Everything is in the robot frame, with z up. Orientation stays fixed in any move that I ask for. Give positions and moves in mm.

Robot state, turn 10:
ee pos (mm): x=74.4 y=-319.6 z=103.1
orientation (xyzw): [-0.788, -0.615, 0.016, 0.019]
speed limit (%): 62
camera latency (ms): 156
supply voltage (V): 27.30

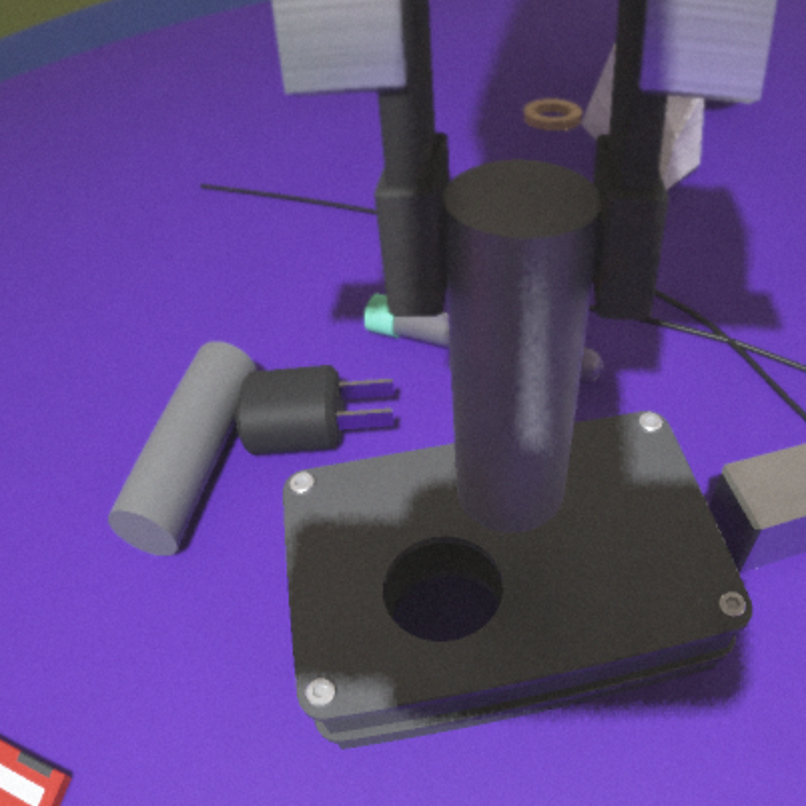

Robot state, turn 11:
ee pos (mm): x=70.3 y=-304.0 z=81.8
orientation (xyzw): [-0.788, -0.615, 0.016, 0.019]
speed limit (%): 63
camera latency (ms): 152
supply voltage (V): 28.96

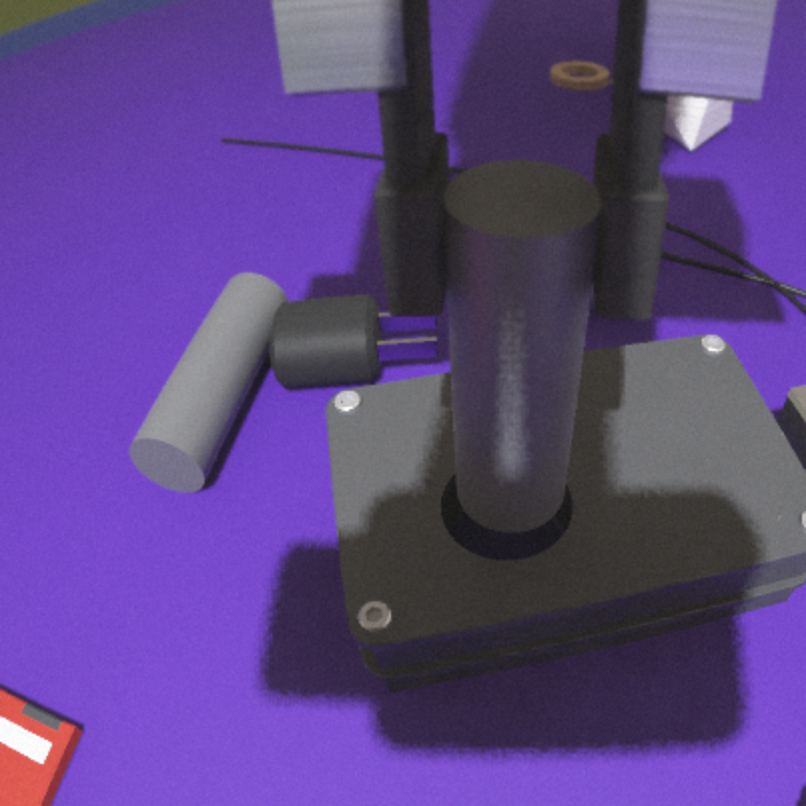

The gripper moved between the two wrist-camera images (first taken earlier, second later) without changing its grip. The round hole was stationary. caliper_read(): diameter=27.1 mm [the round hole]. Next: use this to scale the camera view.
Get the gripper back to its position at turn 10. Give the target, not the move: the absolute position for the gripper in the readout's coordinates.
x=74.4 y=-319.6 z=103.1
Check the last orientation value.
[-0.788, -0.615, 0.016, 0.019]
